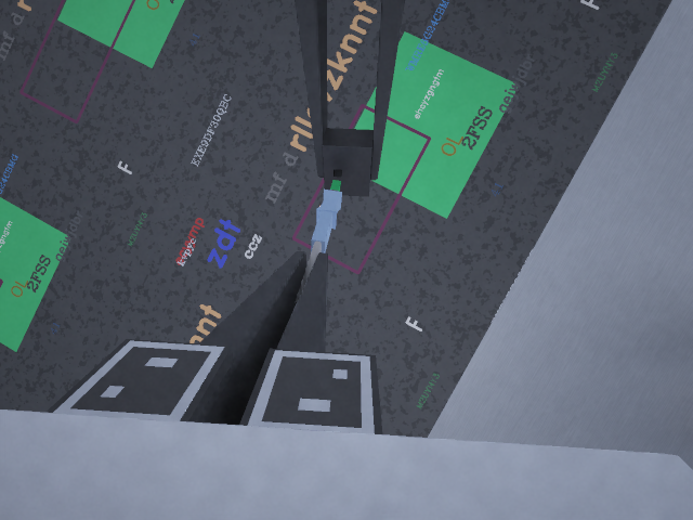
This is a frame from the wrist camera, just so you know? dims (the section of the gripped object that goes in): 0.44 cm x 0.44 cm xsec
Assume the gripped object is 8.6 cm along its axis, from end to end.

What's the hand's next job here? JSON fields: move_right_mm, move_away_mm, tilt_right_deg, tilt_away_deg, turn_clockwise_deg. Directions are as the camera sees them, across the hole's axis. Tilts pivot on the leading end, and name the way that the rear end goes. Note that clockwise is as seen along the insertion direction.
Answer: {"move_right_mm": -0.6, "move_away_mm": -2.9, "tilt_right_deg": 4, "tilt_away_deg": 6, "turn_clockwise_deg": -5}
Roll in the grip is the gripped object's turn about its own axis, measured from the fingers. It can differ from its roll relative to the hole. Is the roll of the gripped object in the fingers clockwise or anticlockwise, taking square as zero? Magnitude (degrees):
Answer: Hard to tell from this view: probably between 25 degrees clockwise and 13 degrees anticlockwise. A closer look or another angle would help.
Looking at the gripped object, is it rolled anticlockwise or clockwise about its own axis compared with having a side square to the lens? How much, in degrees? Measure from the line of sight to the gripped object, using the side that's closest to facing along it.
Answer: Can't tell exactly from this view: probably between 1 degree clockwise and 36 degrees anticlockwise. A closer look or another angle would help.
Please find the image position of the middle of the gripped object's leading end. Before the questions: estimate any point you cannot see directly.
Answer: (337, 183)
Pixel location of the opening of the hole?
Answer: (337, 173)
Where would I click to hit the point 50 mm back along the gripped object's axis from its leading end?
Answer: (319, 244)
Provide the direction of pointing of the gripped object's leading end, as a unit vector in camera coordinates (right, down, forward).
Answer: [0.13, -0.69, 0.71]
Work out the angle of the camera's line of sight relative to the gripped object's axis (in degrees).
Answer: 32 degrees
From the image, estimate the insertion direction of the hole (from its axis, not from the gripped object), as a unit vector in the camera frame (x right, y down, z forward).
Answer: [0.09, -0.77, 0.64]
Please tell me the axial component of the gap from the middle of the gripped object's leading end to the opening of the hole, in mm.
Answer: 5.2 mm
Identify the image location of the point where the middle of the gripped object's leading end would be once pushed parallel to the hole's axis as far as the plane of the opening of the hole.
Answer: (338, 177)
